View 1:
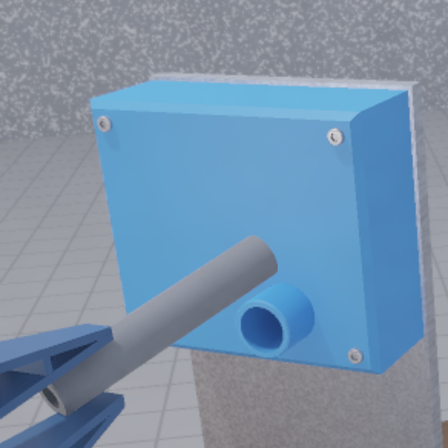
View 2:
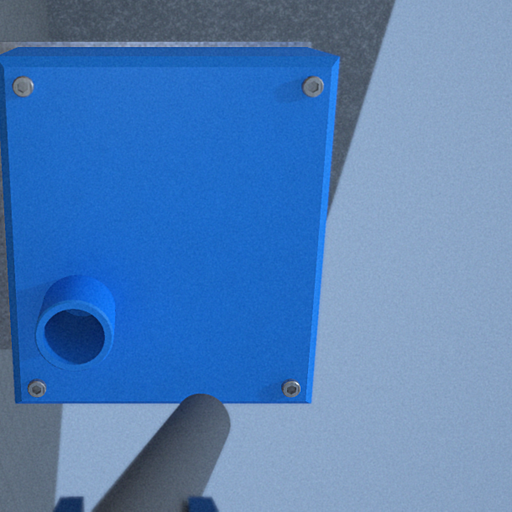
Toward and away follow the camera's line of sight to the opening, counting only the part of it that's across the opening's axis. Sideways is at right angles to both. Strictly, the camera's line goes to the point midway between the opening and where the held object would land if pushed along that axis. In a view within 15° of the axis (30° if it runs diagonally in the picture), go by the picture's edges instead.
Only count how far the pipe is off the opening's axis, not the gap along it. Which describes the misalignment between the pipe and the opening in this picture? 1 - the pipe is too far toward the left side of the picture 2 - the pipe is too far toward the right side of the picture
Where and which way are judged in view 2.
2

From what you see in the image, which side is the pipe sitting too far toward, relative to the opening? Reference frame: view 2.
The right

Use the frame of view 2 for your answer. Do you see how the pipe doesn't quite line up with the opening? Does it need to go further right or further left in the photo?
It needs to go further left.

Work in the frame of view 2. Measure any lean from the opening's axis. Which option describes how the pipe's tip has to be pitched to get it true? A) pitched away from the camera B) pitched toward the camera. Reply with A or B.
B

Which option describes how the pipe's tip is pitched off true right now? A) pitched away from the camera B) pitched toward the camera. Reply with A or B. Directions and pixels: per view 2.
A

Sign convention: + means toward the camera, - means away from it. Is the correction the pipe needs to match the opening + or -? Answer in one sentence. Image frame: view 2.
The correction is +.

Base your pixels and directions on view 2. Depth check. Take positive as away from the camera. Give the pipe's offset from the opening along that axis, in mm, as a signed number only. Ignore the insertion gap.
+10.6

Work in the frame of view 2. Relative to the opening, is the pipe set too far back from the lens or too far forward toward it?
Too far back from the lens, 10.6 mm.

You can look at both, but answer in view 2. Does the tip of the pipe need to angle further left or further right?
Further left

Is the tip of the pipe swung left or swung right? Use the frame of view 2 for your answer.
It's swung right.

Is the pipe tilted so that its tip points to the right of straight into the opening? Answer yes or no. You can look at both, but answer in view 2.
yes
